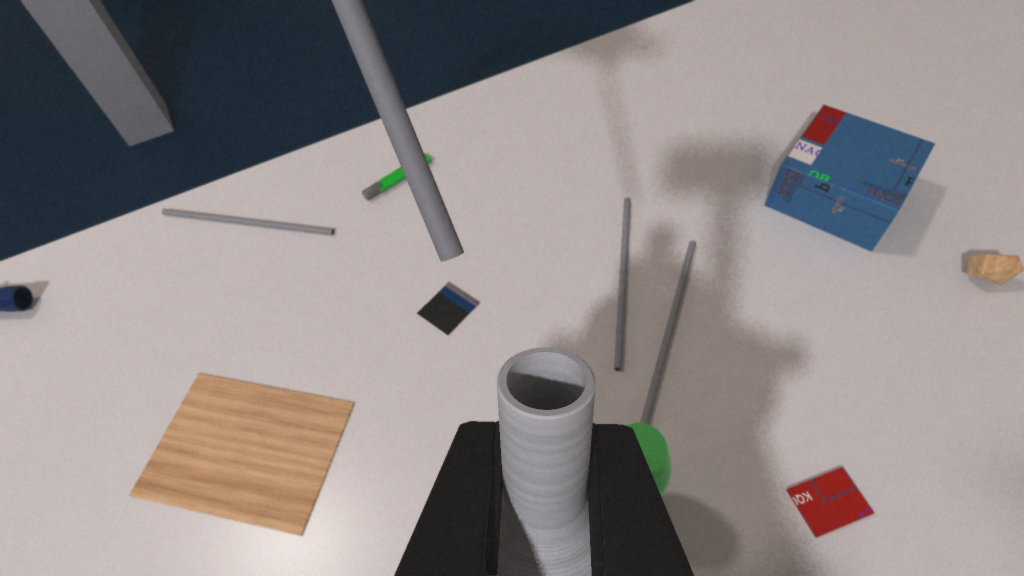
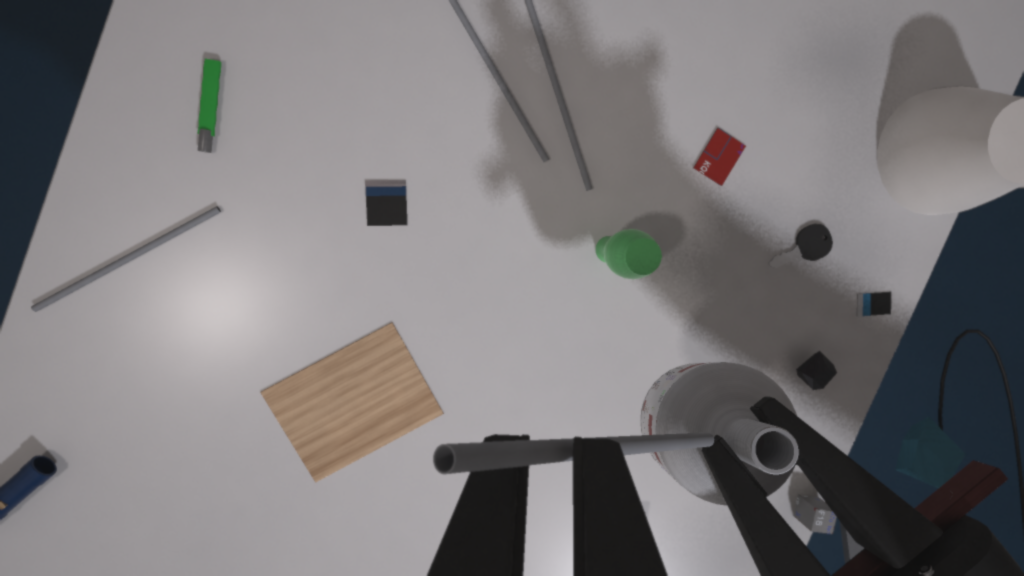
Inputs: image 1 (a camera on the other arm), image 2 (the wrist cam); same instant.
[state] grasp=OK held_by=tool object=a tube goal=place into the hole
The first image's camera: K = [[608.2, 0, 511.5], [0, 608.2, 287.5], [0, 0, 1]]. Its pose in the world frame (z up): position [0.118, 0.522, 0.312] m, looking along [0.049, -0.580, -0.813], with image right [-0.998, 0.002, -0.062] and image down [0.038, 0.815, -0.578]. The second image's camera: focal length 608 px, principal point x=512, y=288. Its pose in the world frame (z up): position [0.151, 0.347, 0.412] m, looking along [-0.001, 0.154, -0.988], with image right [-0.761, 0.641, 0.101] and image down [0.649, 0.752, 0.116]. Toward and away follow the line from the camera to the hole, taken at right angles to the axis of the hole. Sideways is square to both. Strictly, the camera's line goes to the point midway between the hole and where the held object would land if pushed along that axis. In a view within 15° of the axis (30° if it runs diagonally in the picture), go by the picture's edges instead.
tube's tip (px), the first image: x=452, y=256
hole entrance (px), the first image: x=546, y=379
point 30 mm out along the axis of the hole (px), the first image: x=547, y=219
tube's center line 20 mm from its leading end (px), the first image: x=407, y=148
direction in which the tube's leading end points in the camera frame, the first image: [0.36, 0.91, 0.21]
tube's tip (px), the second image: x=707, y=439
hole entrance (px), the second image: x=774, y=450
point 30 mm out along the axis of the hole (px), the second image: x=811, y=464
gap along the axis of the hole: 10.8 mm
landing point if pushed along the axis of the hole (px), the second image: x=699, y=435
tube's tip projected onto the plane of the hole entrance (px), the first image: x=457, y=304
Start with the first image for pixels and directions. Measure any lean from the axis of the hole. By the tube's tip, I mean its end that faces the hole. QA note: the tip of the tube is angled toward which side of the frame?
Right
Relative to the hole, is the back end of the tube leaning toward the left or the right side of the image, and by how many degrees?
Toward the left side, 18 degrees
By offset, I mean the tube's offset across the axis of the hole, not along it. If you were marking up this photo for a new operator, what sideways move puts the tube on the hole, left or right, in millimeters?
Right, 14.6 mm
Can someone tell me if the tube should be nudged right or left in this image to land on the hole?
It should be nudged right.
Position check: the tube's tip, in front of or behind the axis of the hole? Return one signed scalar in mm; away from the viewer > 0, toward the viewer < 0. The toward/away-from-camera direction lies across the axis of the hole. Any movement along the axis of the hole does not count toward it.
20.7
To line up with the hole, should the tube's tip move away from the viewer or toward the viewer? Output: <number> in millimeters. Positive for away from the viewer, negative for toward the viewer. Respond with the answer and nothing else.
-20.7
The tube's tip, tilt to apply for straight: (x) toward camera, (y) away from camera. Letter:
y
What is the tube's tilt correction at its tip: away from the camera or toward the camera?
The tip needs 25° away from the camera.
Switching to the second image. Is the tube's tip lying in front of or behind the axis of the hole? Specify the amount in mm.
24.9 mm in front
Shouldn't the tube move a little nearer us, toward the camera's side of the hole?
No
